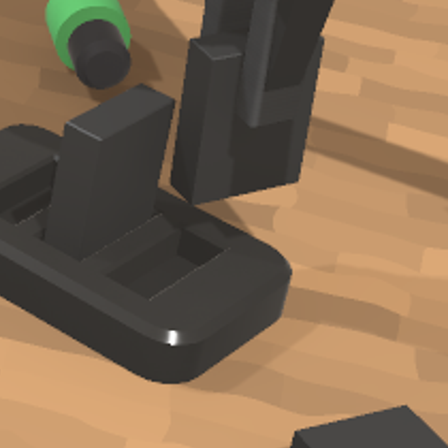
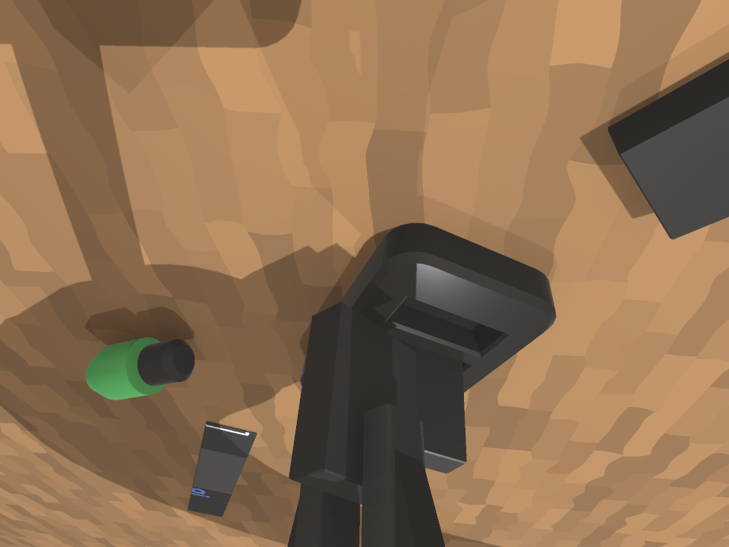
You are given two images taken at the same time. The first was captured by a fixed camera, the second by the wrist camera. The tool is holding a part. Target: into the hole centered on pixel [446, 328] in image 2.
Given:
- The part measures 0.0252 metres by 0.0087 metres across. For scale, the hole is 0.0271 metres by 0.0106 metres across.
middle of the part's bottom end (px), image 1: (234, 183)
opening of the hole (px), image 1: (166, 259)
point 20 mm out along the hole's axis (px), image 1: (185, 173)
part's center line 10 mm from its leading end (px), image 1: (240, 142)
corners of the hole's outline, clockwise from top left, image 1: (104, 272), (183, 224), (226, 246), (148, 297)
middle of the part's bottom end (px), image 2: (366, 333)
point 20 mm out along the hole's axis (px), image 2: (447, 402)
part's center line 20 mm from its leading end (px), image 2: (361, 419)
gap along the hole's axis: 9.5 mm
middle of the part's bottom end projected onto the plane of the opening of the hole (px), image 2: (370, 301)
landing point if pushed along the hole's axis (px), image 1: (224, 223)
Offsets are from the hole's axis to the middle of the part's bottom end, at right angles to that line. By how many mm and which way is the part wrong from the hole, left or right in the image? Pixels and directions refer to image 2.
18.6 mm left
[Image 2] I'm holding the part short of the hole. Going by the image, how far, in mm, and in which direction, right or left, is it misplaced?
18.6 mm, left
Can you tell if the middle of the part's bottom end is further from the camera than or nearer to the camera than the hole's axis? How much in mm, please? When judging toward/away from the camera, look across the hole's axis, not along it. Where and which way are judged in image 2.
nearer, 9.3 mm
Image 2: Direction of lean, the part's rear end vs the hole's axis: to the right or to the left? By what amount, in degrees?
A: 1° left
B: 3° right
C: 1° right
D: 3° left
B
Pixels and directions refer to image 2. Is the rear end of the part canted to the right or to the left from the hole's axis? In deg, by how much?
right, 3°
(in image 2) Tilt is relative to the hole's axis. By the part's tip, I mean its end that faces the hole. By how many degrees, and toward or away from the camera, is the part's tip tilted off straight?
3 degrees, toward the camera.
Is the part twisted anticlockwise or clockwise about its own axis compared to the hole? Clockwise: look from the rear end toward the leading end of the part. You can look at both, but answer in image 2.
clockwise
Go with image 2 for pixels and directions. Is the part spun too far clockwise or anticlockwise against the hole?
clockwise
